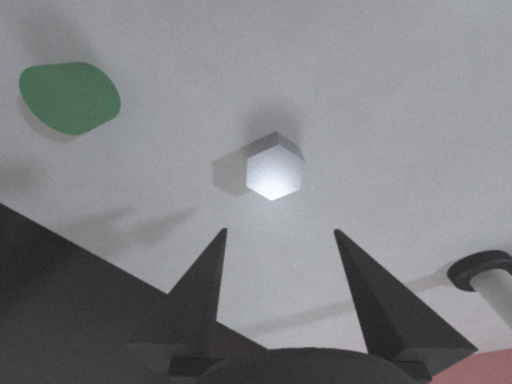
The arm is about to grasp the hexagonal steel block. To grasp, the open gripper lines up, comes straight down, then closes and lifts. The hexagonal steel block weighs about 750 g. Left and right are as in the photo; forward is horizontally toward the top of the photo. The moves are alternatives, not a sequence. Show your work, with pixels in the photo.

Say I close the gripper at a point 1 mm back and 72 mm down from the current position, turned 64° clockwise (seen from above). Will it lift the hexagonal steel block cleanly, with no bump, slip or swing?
Open fingertips: (258, 145) and (288, 203)
Their height above the table: 38 mm
Way in: clear.
Between the pads: nothing. They close 2 mm short of it.
Answer: No.

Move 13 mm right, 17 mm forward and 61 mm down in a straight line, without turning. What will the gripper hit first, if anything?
Path of the gripper's tip: (280, 230) to (291, 167)
Height above the table: 110 mm to 50 mm
Nothing is in the way.
Answer: Nothing

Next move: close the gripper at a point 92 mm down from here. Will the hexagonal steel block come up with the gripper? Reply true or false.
Open fingertips: (238, 166) and (308, 167)
Their height above the table: 18 mm
Way in: clear.
The fingers overlap it by 17 mm from their tips.
Width at the pads: 56 mm
Once gripped, the pads press on it head-on.
Weight: about 750 g
Center of mass: (273, 166), 1 mm horizontally from the middle of where it's gripped
The pads can hold that.
Answer: true

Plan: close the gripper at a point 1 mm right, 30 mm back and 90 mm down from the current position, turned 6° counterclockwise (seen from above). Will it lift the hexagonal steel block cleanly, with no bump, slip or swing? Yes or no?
Open fingertips: (240, 193) and (306, 188)
Their height above the table: 21 mm
Way in: clear.
The fingers overlap it by 15 mm from their tips.
They meet a corner or a slope.
That's too steep for friction to hold.
Answer: No

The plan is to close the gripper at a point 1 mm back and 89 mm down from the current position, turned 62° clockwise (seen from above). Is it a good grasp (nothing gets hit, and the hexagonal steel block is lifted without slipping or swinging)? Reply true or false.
Open fingertips: (256, 139) and (287, 194)
Their height above the table: 22 mm
Way in: clear.
The fingers overlap it by 14 mm from their tips.
Width at the pads: 55 mm
Once gripped, the pads press on it head-on.
Weight: about 750 g
Center of mass: (273, 166), 1 mm horizontally from the middle of where it's gripped
The pads can hold that.
Answer: true
